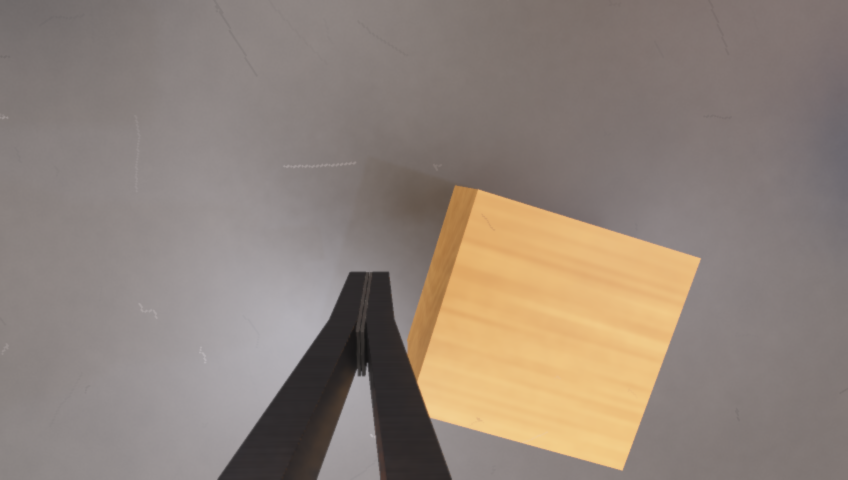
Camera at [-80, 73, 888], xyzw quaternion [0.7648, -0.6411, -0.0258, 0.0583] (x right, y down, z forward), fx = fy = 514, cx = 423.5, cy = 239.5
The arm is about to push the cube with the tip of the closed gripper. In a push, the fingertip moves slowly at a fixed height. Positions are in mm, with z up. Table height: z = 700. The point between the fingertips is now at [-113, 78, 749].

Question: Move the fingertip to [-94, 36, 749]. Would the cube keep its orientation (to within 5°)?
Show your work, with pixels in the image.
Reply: The push goes from [369, 291] to [528, 248].
In the image, it goes mostly right.
The center of mass is at [526, 306]. Projected to the push's height, it's at [541, 322].
The push's line passes above the center of mass.
Pushing right, above the center of mass, turns it clockwise.
Answer: No
